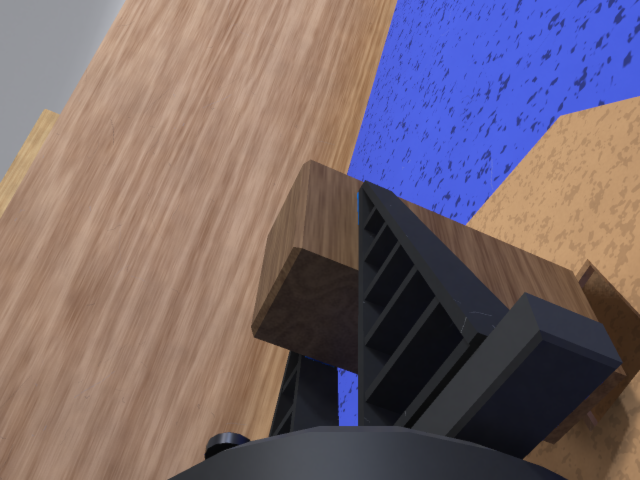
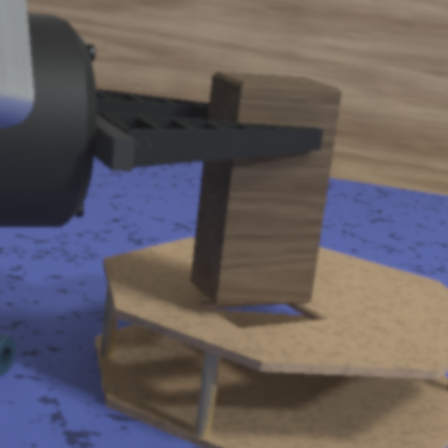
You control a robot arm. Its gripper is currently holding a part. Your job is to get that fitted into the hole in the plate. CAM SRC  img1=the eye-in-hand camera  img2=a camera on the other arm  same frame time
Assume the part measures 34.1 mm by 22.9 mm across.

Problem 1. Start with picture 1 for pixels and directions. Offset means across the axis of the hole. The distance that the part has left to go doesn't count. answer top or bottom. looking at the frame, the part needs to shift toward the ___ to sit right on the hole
top
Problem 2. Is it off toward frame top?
No
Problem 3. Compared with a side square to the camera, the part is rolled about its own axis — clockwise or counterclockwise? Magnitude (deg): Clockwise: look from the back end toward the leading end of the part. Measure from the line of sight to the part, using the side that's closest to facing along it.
clockwise, 33.2 deg
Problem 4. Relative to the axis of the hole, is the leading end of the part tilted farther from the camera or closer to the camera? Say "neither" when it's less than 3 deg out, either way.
neither
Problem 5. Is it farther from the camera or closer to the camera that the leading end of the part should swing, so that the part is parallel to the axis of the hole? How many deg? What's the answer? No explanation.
closer, 1.5 deg
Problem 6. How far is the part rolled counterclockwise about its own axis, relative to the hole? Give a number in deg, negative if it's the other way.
-9.8
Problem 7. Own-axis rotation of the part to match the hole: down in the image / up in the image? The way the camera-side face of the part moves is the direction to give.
up
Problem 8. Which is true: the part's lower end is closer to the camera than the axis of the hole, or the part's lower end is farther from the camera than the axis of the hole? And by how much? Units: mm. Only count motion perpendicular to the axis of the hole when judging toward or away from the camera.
closer, 1 mm
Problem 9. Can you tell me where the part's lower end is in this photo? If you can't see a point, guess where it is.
(568,354)
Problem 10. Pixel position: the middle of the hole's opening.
(588,338)
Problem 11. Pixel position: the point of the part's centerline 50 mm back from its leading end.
(371,276)
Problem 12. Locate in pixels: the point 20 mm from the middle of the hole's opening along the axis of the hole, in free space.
(514,307)
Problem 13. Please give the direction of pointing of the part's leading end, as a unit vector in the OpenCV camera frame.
[0.91, 0.36, 0.20]
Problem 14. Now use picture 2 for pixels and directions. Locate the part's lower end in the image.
(249,294)
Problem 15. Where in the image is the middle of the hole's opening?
(263,310)
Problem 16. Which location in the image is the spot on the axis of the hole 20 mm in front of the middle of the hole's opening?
(271,252)
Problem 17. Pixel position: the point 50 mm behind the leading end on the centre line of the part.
(268,146)
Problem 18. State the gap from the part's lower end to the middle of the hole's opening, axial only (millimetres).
4 mm
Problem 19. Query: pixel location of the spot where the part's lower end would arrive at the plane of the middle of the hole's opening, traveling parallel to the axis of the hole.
(248,306)
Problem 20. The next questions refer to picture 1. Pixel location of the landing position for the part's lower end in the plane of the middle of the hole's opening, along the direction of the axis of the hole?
(584,360)
